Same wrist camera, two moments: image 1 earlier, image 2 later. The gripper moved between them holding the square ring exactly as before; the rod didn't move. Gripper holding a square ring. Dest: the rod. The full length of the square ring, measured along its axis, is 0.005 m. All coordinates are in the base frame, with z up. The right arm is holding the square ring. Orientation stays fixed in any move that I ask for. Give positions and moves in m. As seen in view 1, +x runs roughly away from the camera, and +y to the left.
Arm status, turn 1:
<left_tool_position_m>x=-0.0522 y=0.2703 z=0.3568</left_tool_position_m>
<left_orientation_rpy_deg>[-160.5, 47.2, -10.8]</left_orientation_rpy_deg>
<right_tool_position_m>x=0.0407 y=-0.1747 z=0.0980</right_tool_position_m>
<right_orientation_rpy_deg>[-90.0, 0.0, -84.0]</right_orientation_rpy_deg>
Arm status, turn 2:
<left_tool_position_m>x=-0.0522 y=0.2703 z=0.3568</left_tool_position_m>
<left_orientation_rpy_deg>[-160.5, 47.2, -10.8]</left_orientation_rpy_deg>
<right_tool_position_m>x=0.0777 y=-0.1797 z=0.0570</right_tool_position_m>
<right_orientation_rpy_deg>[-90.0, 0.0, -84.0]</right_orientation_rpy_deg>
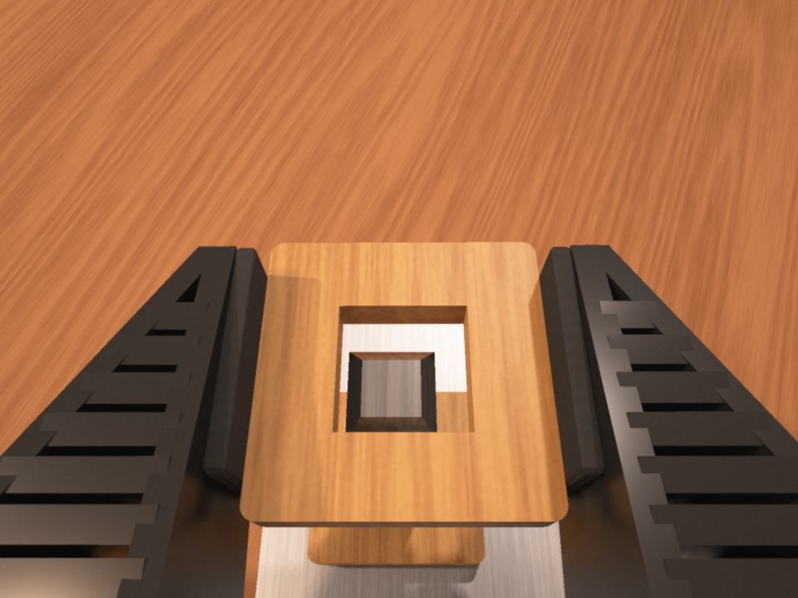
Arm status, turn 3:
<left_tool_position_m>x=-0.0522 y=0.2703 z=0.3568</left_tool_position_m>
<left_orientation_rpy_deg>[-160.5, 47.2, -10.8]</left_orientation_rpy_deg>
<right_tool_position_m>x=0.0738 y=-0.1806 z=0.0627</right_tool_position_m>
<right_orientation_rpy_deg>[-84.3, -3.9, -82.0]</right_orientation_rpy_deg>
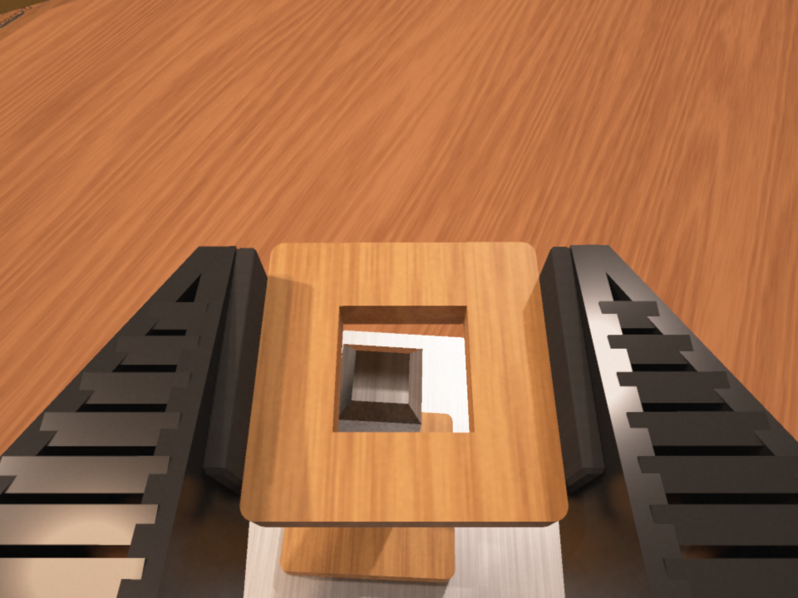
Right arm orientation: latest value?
[-84.3, -3.9, -82.0]

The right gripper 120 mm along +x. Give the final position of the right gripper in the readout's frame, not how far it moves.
x=0.1938 y=-0.1806 z=0.0627
